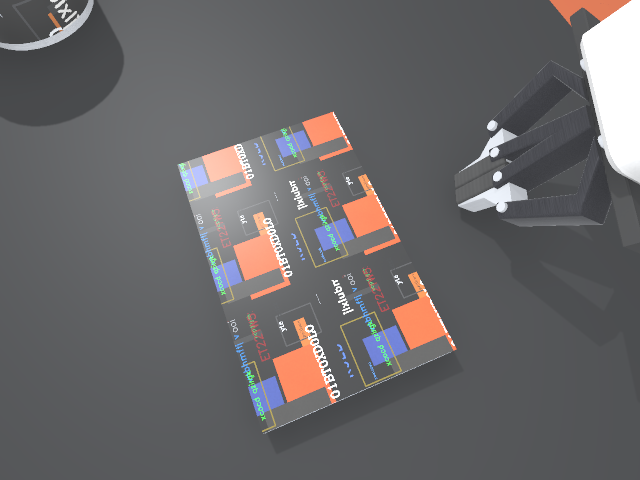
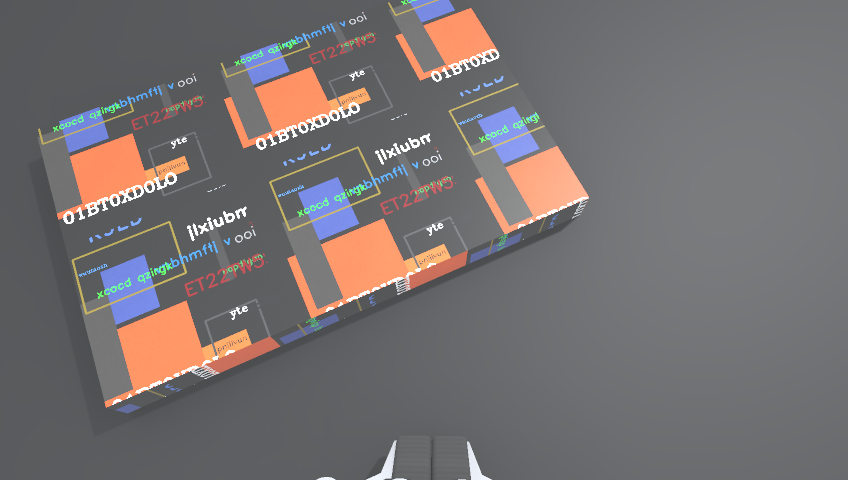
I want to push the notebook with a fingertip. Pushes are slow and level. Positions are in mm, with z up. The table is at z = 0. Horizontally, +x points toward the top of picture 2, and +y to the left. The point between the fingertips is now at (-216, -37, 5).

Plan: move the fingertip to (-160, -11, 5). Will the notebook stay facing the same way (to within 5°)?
Yes.

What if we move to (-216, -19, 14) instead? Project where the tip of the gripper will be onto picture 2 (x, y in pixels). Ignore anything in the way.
(356, 461)

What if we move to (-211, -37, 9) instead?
(431, 438)

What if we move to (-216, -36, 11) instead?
(428, 461)

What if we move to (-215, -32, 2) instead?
(413, 459)
